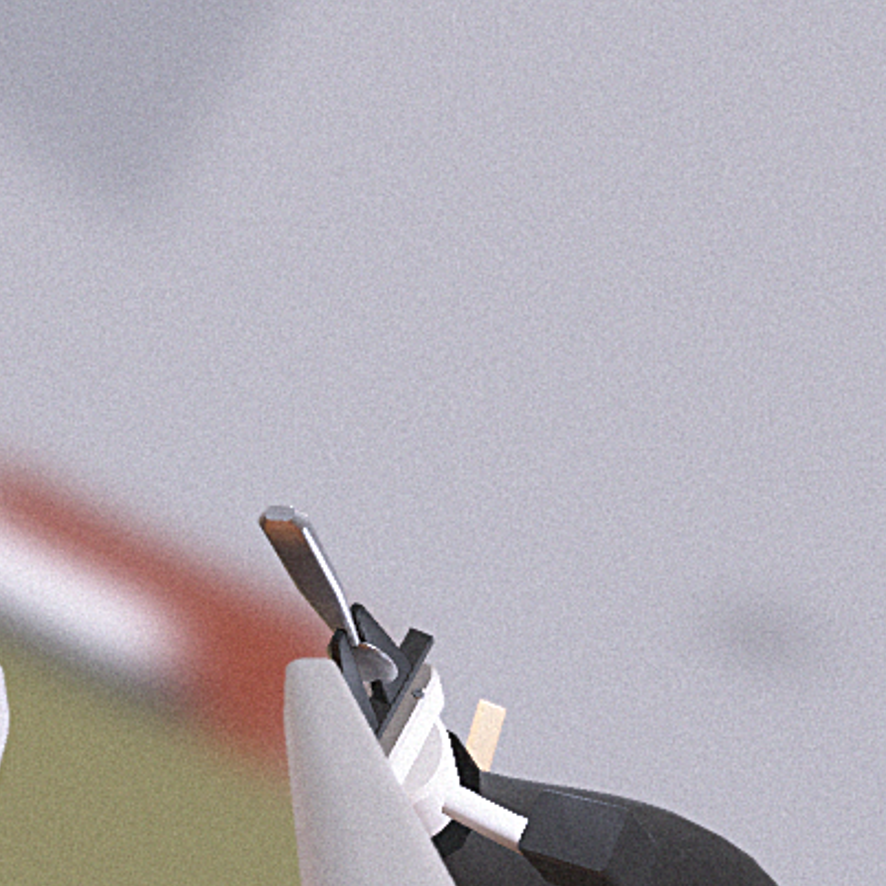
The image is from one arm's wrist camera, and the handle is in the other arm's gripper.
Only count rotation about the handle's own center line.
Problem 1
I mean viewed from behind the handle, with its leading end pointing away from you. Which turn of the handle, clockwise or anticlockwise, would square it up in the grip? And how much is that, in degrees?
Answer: 16 degrees anticlockwise

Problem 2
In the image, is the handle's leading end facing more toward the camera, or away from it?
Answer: toward

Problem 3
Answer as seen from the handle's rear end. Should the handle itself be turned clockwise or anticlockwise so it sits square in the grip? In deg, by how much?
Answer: 16 degrees anticlockwise

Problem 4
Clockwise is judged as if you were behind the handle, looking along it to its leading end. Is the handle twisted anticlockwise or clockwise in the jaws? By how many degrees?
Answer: 16 degrees clockwise
